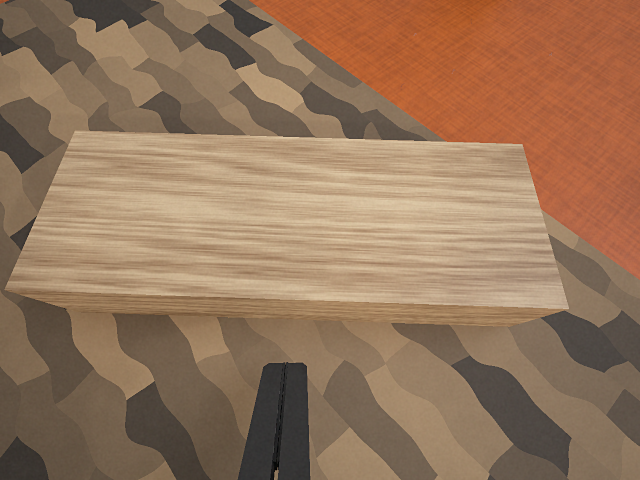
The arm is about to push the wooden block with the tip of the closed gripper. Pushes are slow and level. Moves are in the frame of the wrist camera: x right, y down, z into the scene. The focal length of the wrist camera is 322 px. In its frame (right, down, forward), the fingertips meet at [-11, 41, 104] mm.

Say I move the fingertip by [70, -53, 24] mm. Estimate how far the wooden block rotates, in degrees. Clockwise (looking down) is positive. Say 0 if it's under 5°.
-21

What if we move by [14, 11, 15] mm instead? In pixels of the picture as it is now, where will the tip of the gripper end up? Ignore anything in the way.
[327, 380]

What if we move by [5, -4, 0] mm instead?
[300, 353]

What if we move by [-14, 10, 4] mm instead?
[243, 393]

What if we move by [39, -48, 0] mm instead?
[406, 216]

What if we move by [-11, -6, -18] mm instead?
[239, 371]
